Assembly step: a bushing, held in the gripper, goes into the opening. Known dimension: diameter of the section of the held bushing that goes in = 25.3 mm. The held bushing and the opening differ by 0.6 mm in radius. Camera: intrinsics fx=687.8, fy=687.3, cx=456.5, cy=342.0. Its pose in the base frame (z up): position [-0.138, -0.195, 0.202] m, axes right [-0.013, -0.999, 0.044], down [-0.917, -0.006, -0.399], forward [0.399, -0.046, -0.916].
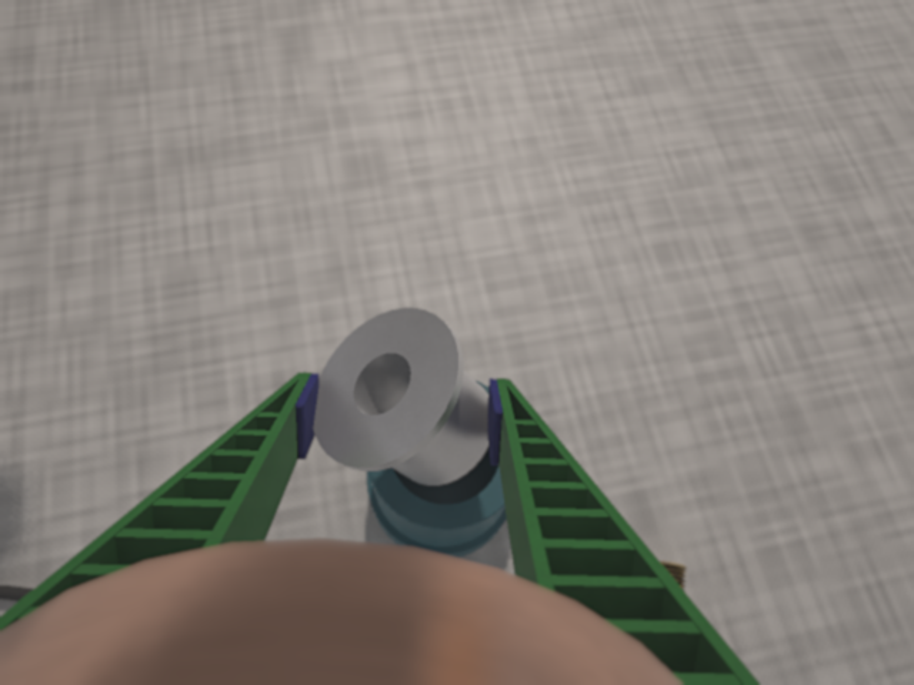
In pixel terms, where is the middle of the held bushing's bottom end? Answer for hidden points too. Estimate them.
(442, 429)
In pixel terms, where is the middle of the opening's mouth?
(445, 448)
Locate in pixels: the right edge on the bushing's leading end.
(494, 416)
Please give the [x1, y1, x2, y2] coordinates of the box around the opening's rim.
[390, 395, 501, 504]
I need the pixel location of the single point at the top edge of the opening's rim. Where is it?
(446, 395)
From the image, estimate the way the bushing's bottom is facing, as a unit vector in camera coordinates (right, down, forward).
[0.49, 0.47, 0.74]
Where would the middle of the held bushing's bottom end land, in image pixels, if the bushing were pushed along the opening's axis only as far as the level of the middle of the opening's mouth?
(441, 445)
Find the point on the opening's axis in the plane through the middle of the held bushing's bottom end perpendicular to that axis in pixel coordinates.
(447, 432)
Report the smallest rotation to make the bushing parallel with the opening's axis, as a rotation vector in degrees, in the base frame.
[32, -9, 0]
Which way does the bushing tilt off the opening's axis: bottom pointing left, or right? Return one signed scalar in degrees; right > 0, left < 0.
31.6
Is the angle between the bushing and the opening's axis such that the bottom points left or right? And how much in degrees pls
31.6 degrees right
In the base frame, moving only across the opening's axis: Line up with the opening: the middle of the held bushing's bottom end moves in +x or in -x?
-x
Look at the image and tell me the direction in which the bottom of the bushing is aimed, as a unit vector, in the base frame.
[-0.14, -0.52, -0.84]
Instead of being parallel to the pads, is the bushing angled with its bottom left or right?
right
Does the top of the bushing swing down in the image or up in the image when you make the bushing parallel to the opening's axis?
down
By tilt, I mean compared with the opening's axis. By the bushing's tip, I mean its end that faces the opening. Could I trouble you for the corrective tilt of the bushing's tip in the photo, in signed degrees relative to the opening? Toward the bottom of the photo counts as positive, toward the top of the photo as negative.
-7.9°
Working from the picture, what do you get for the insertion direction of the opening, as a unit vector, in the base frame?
[0.00, 0.00, -1.00]
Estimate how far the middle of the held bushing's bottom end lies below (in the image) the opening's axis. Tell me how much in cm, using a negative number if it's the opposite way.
-0.07
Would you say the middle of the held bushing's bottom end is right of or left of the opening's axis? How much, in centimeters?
0.10 cm left
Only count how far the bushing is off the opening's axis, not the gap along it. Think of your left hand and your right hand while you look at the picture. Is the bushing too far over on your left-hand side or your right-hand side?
It's too far over on the left-hand side.
